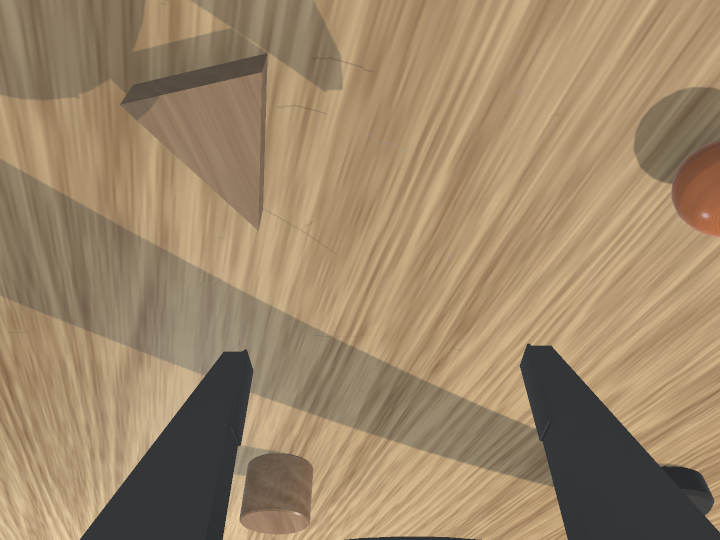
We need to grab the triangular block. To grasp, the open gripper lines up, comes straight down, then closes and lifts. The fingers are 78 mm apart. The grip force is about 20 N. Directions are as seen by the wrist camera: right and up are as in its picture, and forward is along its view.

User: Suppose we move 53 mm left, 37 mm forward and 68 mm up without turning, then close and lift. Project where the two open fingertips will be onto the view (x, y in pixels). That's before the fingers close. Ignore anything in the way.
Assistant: (125, 153) and (341, 147)

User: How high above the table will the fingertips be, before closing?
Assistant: 6 mm

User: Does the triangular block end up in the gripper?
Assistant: Yes.

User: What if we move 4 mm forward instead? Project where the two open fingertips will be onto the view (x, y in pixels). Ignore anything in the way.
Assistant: (253, 357) and (518, 352)

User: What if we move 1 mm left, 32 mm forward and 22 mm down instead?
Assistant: (267, 407) and (490, 403)
